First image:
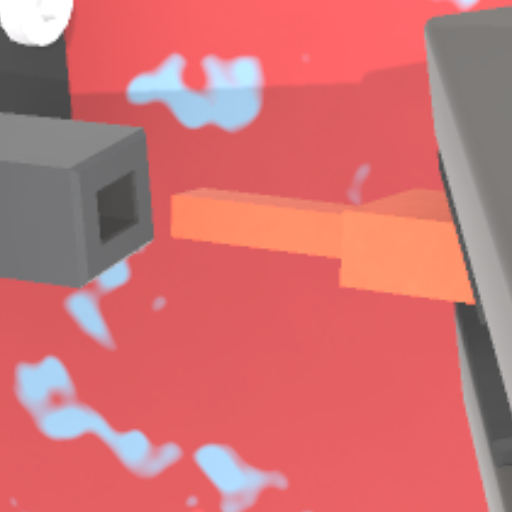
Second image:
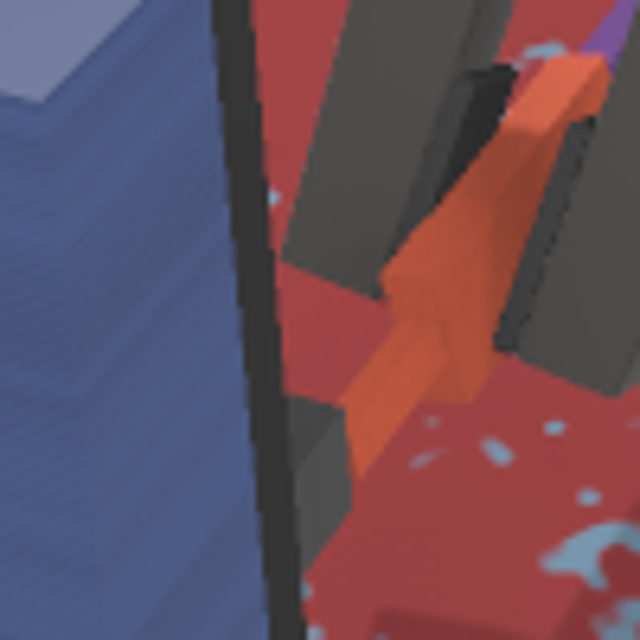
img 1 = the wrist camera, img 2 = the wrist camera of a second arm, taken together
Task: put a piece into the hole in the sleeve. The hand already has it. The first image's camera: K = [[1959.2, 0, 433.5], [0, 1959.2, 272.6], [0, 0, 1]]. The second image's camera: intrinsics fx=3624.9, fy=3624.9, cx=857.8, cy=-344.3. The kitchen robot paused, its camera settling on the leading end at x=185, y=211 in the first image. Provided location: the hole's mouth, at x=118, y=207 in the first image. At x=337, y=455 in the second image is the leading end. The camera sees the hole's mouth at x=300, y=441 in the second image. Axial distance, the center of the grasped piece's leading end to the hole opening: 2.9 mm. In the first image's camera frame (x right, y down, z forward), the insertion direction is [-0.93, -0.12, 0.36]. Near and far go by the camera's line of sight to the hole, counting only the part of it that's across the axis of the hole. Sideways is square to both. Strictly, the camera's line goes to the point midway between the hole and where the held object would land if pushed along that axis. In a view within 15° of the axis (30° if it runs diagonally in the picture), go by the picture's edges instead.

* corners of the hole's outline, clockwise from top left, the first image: x=98, y=193, x=133, y=172, x=137, y=220, x=102, y=242
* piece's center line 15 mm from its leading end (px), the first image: x=404, y=238
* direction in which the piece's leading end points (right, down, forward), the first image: [-0.93, -0.12, 0.36]
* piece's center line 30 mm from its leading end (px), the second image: x=523, y=208
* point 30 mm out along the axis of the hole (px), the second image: x=492, y=192
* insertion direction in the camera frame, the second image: [-0.35, 0.44, -0.83]
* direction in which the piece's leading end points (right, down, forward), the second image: [-0.35, 0.44, -0.83]
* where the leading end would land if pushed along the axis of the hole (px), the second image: x=317, y=482
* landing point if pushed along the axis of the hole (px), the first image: x=145, y=207

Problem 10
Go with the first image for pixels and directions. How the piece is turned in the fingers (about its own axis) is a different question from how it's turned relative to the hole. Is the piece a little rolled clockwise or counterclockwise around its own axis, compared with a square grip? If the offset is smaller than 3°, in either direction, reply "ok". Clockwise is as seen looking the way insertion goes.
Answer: clockwise

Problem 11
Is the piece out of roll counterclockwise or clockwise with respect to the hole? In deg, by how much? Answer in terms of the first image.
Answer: clockwise, 11°

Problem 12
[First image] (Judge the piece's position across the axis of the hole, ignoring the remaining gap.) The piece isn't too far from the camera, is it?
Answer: Yes, it is.

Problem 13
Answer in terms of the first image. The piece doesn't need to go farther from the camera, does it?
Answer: No, it doesn't.

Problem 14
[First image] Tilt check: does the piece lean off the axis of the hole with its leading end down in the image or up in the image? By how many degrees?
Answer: 0°

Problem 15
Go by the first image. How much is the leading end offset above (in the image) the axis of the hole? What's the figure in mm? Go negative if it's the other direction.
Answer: 0

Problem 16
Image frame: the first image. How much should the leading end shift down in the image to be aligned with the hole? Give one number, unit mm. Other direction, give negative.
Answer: 0
